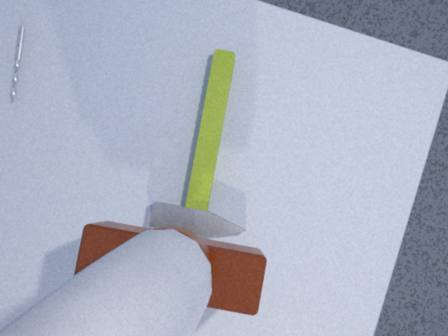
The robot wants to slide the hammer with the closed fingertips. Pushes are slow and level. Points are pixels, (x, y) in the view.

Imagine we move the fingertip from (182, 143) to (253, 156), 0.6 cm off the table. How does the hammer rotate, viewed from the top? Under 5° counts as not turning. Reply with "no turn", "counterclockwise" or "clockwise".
clockwise

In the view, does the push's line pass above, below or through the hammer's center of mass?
Above it
